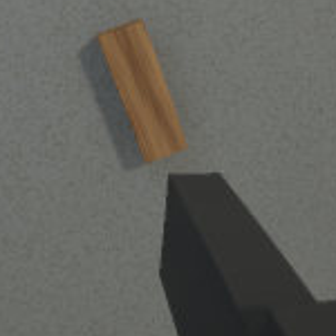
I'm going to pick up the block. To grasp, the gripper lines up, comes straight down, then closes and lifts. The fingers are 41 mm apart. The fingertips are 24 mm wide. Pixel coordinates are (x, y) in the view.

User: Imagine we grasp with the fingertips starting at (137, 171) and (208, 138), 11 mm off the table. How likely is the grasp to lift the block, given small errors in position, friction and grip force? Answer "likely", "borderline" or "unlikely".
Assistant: likely
